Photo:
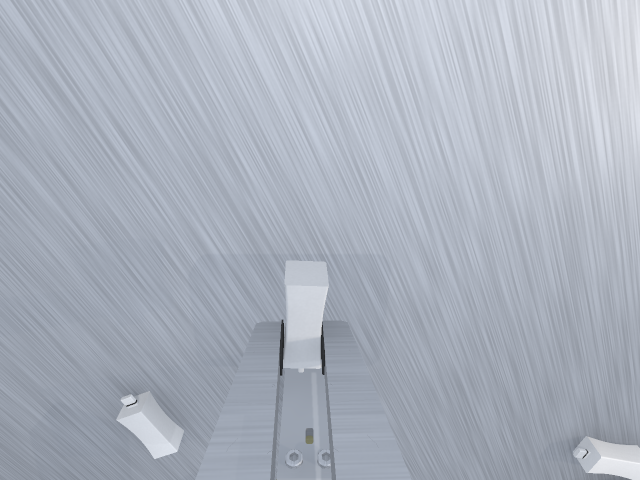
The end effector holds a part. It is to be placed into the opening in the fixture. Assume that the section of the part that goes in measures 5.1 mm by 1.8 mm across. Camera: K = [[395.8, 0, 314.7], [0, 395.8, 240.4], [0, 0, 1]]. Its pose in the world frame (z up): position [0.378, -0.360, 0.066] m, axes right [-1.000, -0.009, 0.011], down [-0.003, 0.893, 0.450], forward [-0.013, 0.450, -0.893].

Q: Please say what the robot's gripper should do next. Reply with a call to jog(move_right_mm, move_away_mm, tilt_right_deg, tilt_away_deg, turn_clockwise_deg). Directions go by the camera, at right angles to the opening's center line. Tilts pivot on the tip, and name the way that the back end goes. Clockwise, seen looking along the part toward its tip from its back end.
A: jog(2.6, -5.2, -3, 0, 1)

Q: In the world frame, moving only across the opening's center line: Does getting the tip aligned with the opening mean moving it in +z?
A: yes

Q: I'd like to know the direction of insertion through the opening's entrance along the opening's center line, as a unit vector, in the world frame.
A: [0.00, 1.00, 0.00]

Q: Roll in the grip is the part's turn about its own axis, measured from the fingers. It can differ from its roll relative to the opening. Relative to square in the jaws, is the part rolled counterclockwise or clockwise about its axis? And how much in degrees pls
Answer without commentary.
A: 0 deg

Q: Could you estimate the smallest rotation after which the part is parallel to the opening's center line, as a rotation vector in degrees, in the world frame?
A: [0, 0, 3]

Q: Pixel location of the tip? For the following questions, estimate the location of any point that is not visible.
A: [300, 366]

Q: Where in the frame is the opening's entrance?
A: [309, 435]

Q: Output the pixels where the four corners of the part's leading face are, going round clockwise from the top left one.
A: [297, 360], [303, 360], [303, 372], [297, 372]

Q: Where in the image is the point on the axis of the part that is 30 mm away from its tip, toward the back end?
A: [305, 282]

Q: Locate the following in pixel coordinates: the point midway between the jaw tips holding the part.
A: [302, 329]

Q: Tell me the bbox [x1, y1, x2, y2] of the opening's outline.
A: [305, 427, 313, 444]

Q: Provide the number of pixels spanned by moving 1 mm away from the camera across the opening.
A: 2.8

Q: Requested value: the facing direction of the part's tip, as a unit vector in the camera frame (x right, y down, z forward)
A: [-0.06, 0.89, 0.45]

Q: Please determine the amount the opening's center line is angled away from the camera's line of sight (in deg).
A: 37 deg

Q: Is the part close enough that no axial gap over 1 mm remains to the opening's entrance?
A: no

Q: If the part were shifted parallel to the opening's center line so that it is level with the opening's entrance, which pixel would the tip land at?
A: [301, 421]

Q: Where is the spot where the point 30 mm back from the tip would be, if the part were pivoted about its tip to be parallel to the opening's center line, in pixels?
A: [299, 282]
